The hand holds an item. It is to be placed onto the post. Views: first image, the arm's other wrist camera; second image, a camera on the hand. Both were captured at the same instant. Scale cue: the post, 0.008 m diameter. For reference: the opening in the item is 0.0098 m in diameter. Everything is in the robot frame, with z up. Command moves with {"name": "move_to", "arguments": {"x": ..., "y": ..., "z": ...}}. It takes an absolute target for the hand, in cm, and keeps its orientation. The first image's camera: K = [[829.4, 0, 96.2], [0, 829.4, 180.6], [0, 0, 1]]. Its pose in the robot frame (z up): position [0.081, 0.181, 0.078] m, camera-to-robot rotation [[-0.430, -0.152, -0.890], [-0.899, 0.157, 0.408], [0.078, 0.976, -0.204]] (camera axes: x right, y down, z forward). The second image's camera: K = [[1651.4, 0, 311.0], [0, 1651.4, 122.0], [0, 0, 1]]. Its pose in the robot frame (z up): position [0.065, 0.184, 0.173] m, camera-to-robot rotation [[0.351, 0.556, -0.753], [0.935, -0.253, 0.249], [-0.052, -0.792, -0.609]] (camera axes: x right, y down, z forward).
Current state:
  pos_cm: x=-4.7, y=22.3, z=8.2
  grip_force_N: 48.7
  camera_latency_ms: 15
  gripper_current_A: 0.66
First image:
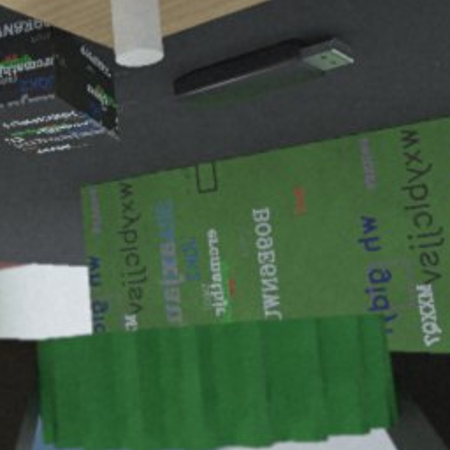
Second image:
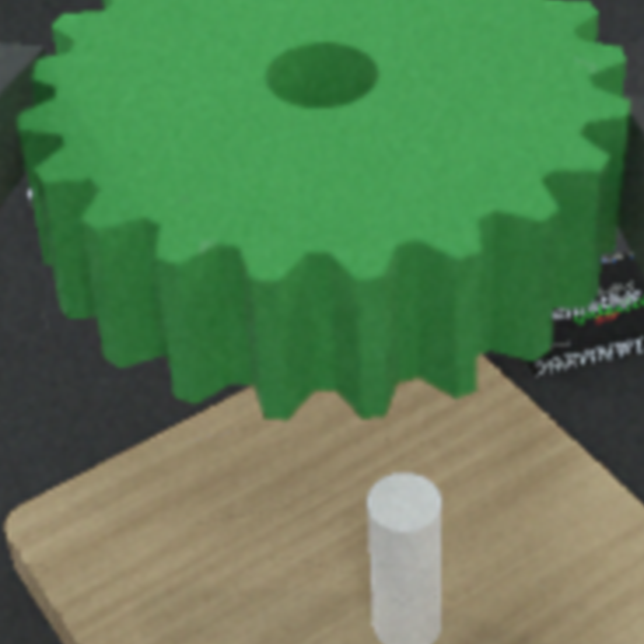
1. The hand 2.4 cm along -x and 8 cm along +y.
{"name": "move_to", "arguments": {"x": -7.1, "y": 30.3, "z": 8.2}}
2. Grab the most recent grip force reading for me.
48.7 N
